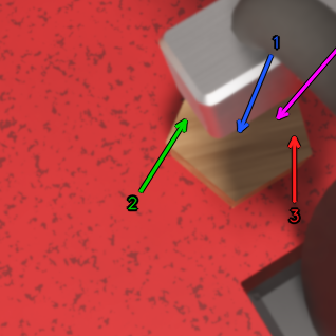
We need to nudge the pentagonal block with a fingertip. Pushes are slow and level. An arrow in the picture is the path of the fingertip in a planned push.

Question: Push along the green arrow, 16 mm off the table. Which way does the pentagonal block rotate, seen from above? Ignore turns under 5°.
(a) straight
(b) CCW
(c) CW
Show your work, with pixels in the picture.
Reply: The push goes from (141, 191) to (185, 121).
In the picture, it goes mostly up.
The center of mass is at (239, 134).
The push's line passes left of the center of mass.
Pushing up, left of the center of mass, turns it clockwise.
Answer: c
